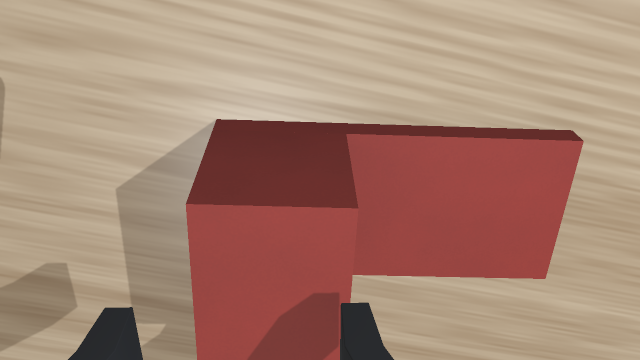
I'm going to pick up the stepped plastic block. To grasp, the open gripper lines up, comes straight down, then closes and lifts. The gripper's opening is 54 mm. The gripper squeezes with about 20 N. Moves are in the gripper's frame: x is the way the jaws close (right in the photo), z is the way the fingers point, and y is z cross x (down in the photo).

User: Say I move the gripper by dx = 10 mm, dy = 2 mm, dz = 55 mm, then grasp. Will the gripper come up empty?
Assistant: No.
